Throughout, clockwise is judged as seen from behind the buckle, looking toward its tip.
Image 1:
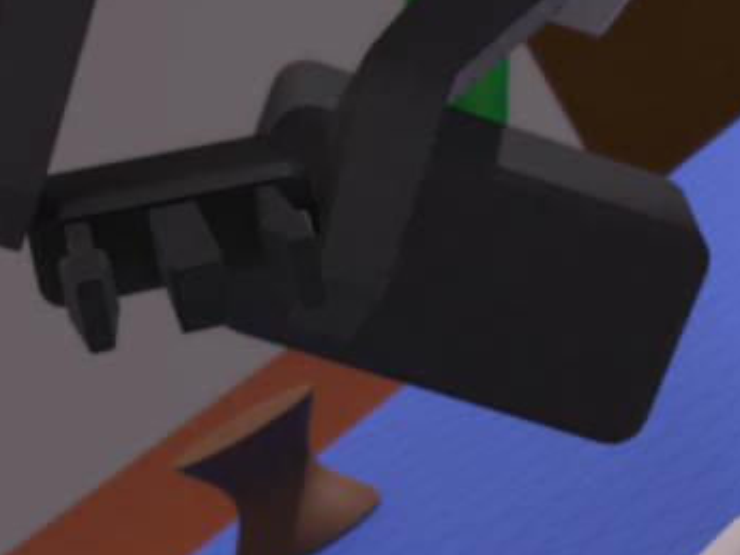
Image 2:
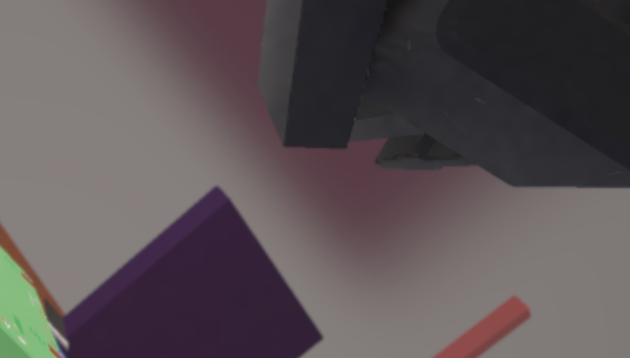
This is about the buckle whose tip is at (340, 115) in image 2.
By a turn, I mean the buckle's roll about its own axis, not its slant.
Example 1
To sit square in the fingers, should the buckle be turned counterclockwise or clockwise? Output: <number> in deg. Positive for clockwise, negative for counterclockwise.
-27
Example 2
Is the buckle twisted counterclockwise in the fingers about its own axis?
No
